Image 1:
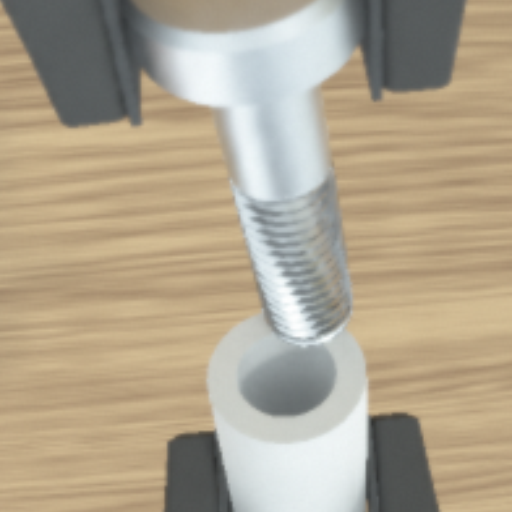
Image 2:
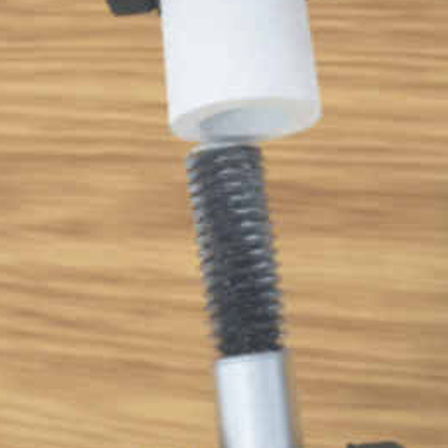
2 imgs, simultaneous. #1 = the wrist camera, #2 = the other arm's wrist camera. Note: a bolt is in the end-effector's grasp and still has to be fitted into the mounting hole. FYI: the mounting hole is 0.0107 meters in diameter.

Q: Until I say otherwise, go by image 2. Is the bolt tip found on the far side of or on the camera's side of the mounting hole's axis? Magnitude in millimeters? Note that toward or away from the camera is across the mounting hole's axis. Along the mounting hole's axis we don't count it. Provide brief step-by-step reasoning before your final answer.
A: Image 2: leading end at (223,152), mounting hole at (245,122)
Image 1: leading end at (308,309), mounting hole at (286,373)
Let g be the gap along the axis, d the offset away from image 2's camera, and s the offset to the right in image 2
s ≈ -2.9 mm
In image 2 it looks 3.3 mm out along the axis: 0.96 g + 0.29 d + 0.01 s = 3.3
In image 1 it looks 6.6 mm out along the axis: 0.55 g + 0.84 d + 0.03 s = 6.6
Solving: g = 1.3 mm, d = 7.1 mm
So: Far side, 7.1 mm

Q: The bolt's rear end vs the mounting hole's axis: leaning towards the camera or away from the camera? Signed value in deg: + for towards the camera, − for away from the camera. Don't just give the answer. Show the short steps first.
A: If it were straight, the bolt would be seen about 75° from end-on
It's seen about 73° from end-on
Its rear end leans 75 - 73 = 2° towards the camera, so its leading end points away from the camera
So: 2

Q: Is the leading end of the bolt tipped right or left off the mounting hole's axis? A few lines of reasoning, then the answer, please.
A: Leading end at (223,152)
30 mm back along its center line: (256,404)
If it were straight, that would be at (241,405)
The difference has a component of 15.2 px right
At about 8.79 px/mm, that's 15.2 / 8.79 = 1.7 mm
Its rear end leans asin(1.7 / 30) = 3° that way, so its leading end points left
So: Left
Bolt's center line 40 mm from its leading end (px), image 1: (252,38)
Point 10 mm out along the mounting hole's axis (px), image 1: (280,318)
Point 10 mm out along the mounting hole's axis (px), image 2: (254,210)
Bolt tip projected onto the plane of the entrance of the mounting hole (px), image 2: (222,141)
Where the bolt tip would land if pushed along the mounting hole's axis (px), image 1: (309,316)

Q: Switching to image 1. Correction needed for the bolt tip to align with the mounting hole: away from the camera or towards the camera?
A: Towards

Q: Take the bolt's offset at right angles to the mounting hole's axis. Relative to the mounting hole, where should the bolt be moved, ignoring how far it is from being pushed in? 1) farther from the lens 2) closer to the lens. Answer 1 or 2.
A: 2

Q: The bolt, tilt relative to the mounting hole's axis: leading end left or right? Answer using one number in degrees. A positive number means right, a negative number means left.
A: 3

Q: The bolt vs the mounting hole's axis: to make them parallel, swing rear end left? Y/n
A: No
